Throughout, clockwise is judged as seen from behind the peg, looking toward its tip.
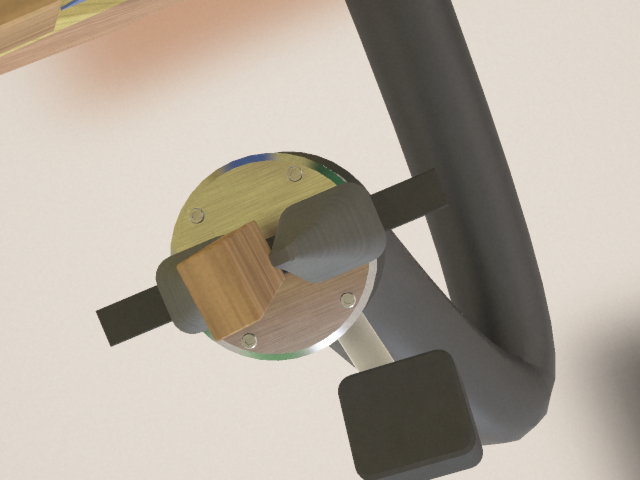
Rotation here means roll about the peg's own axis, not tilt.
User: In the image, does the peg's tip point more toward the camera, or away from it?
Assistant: toward
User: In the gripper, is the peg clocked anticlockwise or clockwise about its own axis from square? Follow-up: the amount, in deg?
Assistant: clockwise, 5°
